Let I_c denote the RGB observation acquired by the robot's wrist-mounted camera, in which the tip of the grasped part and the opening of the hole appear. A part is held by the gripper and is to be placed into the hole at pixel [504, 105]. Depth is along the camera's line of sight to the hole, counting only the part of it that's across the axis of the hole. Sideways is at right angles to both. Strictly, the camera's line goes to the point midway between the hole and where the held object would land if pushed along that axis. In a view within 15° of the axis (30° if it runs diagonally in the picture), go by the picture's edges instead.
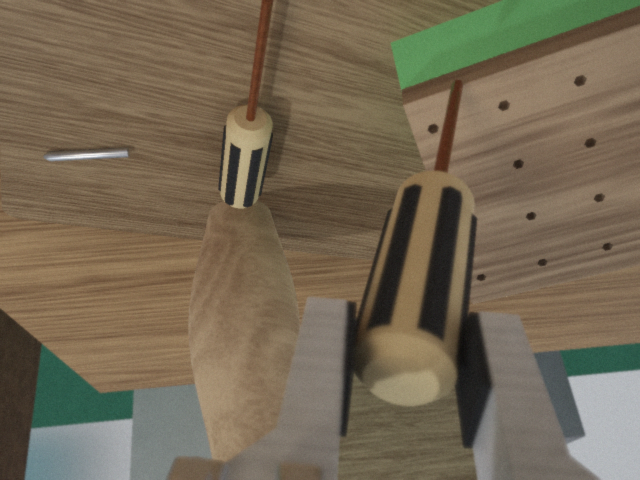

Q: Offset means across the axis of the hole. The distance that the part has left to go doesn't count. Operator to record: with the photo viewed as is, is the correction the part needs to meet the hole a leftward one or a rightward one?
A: Rightward
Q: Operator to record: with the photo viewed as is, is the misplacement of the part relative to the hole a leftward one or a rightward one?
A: Leftward
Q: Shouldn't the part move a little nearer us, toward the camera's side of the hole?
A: No
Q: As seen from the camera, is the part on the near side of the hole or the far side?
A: near
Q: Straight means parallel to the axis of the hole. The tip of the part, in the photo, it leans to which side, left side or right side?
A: right
